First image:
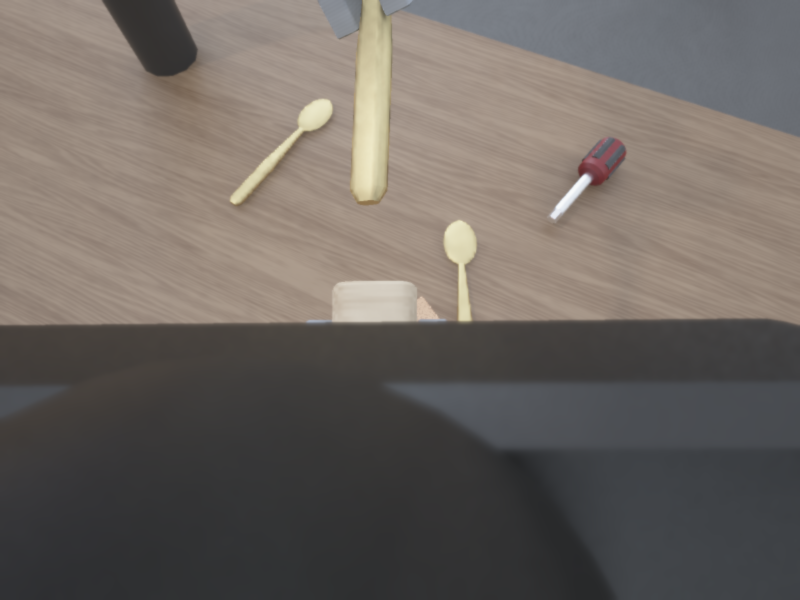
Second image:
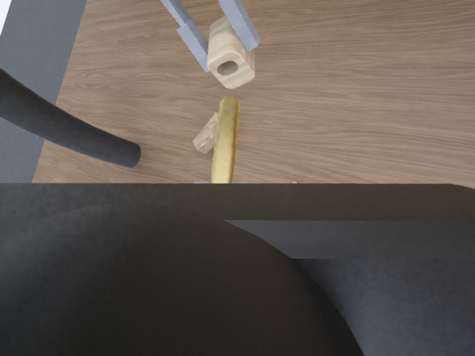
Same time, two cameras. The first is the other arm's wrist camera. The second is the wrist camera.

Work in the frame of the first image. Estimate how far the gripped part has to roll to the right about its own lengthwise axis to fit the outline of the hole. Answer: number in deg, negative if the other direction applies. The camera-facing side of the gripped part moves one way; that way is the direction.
24
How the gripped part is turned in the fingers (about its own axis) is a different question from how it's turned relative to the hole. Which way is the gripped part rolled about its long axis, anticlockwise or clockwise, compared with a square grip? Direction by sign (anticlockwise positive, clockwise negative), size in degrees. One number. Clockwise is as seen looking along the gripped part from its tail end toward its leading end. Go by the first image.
8
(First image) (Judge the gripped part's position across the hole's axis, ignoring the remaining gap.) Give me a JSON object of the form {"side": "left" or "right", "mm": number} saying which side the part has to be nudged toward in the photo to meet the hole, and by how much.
{"side": "right", "mm": 3}
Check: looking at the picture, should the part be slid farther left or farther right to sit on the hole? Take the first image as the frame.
Farther right
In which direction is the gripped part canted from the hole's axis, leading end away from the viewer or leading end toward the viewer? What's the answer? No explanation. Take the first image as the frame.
Away
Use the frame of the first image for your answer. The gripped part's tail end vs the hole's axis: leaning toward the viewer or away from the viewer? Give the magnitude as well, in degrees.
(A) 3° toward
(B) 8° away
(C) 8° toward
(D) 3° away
A
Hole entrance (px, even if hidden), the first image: (377, 287)
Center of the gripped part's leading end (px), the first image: (368, 202)
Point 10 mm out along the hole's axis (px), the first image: (377, 254)
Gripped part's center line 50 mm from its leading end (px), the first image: (374, 50)
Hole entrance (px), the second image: (227, 68)
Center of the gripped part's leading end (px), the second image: (230, 98)
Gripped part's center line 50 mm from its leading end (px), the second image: (222, 170)
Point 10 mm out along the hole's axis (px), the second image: (227, 80)
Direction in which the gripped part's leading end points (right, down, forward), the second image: [0.07, -0.88, 0.47]
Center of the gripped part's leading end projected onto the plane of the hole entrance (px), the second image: (231, 66)
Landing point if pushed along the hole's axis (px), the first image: (367, 287)
